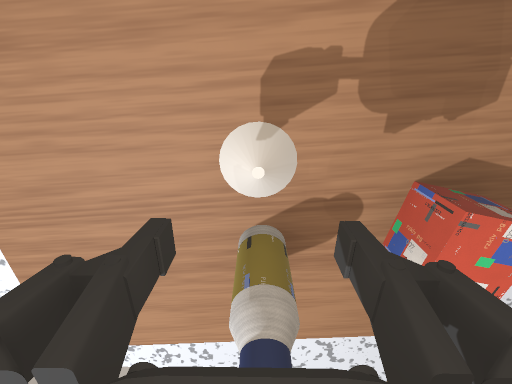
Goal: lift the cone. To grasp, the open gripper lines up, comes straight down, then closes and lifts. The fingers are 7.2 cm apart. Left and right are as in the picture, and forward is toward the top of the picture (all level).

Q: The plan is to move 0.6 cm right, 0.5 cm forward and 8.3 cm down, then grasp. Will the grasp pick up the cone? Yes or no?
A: No

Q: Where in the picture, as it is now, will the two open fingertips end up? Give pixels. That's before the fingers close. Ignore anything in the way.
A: [216, 167] and [312, 169]

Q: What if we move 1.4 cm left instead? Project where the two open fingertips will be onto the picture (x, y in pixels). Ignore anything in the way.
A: [143, 236] and [305, 238]

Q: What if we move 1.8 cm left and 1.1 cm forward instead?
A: [128, 215] and [297, 218]

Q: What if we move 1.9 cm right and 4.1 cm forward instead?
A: [209, 143] and [401, 146]
